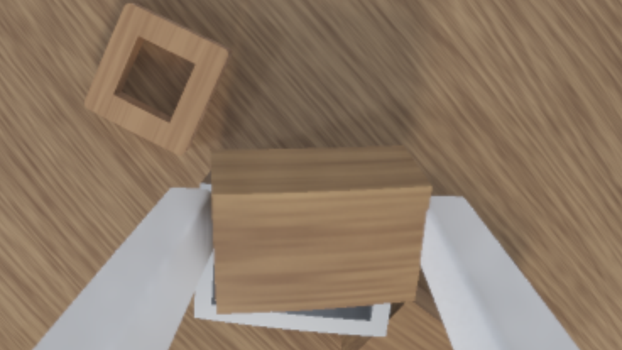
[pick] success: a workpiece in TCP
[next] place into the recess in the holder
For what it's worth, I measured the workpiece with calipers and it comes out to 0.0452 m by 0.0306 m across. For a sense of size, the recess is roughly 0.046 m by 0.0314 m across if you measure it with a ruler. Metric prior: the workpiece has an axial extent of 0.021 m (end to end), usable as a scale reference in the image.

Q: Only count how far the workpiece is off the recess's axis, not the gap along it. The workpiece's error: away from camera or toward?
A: Toward the camera.
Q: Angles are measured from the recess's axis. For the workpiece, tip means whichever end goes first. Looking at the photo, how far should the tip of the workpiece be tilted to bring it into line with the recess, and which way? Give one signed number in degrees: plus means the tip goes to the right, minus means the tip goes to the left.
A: 11°
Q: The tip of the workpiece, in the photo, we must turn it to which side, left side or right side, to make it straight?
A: right
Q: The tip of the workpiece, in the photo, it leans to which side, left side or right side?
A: left
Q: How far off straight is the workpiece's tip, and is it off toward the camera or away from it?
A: 13°, toward the camera
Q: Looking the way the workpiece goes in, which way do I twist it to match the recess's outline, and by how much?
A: Clockwise, 4°
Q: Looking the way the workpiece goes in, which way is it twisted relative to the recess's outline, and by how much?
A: Counterclockwise, 4°
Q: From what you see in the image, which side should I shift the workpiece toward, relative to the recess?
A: The left
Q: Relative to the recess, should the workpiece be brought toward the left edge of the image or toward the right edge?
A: It should be brought toward the left edge.
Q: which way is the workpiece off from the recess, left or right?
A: right
